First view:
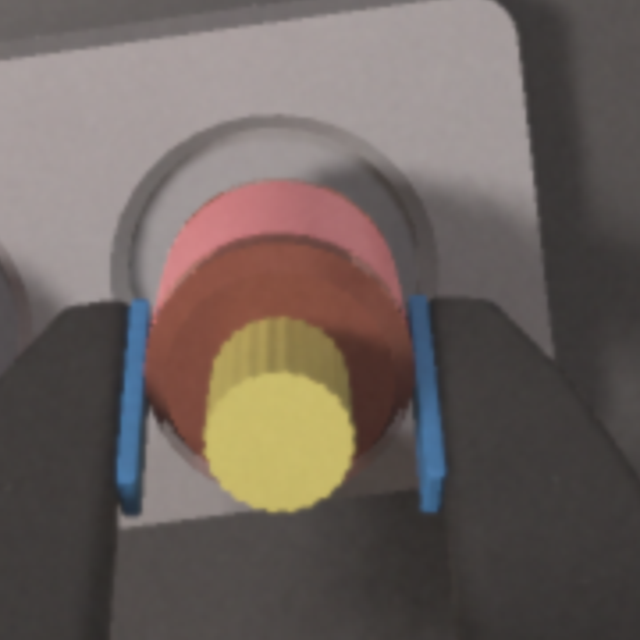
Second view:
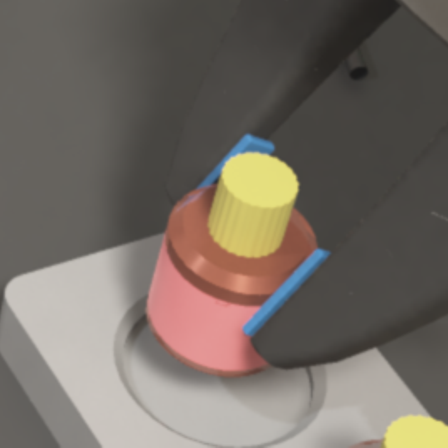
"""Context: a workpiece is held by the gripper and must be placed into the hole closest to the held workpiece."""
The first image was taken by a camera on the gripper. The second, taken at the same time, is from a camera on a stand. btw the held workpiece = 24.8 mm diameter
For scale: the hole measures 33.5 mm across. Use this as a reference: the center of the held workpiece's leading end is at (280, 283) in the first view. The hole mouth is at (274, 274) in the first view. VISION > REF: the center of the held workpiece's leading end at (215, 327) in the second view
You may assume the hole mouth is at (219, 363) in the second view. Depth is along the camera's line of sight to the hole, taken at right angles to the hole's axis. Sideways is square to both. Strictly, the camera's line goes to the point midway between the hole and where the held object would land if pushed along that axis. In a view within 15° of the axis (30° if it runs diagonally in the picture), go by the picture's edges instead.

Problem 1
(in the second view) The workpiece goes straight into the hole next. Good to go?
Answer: Yes. It's lined up and straight, so push it straight in.
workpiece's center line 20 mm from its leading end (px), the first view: (279, 358)
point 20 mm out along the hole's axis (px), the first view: (274, 343)
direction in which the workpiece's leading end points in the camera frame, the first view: [0.00, -0.19, 0.98]
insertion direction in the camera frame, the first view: [-0.01, -0.19, 0.98]
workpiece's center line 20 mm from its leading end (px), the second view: (239, 250)
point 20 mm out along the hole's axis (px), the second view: (242, 287)
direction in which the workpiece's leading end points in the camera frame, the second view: [-0.05, 0.75, 0.66]
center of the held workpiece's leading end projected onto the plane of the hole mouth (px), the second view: (205, 362)
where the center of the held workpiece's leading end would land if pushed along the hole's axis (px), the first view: (279, 254)

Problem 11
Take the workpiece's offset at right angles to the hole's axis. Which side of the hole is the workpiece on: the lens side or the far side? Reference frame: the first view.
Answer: the lens side

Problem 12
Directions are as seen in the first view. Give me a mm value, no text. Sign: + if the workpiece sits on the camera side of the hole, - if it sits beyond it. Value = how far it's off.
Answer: 2.4
